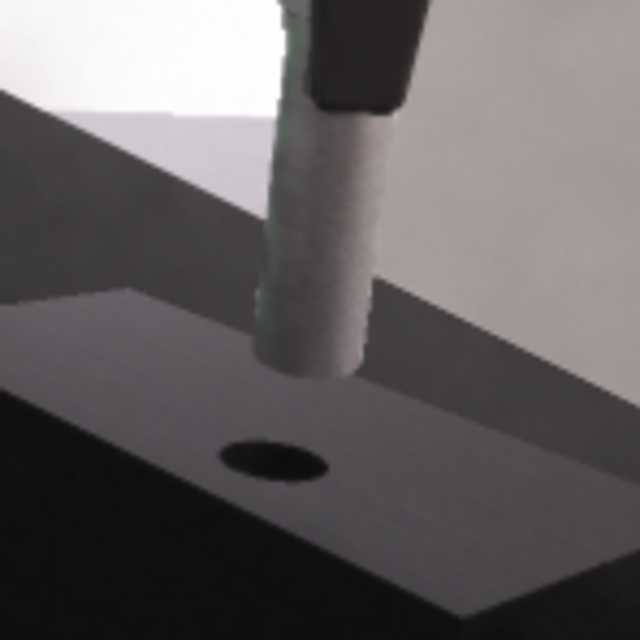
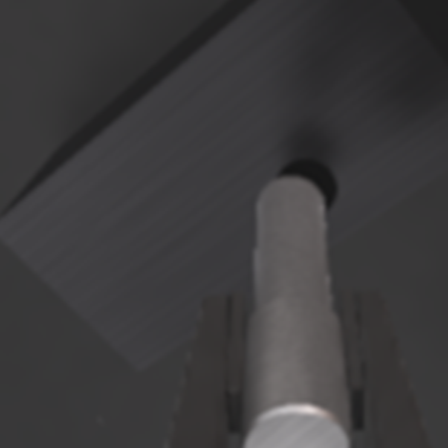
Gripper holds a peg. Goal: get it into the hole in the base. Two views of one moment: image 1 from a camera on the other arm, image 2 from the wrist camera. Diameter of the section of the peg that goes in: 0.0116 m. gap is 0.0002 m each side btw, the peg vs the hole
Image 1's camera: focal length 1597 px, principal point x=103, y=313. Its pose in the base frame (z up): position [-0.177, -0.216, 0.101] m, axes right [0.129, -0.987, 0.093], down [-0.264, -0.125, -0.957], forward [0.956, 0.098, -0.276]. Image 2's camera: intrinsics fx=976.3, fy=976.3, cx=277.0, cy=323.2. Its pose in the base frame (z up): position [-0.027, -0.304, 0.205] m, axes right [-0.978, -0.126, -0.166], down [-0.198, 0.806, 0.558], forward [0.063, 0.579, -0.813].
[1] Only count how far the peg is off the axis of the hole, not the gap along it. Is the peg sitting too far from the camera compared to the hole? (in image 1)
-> Yes

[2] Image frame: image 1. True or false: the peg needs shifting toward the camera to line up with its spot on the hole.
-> True

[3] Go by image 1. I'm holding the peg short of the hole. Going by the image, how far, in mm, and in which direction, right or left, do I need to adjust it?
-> 2.0 mm, left

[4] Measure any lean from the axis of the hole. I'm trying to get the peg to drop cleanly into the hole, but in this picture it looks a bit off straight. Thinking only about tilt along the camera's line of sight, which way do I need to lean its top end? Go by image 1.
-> Away from the camera

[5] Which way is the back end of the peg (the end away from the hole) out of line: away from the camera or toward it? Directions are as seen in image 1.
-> Toward it
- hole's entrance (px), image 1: x=273, y=460
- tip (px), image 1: x=306, y=353
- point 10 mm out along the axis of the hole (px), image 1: x=285, y=373
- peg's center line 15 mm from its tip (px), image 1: x=322, y=223
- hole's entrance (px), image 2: x=306, y=187
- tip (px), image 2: x=290, y=206
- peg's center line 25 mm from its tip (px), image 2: x=292, y=286
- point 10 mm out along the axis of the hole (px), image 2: x=298, y=212
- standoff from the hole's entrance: 12.0 mm
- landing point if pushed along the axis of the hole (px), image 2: x=300, y=176
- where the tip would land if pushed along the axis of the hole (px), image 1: x=292, y=458

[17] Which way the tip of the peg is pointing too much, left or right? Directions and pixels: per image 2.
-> It points too much to the left.
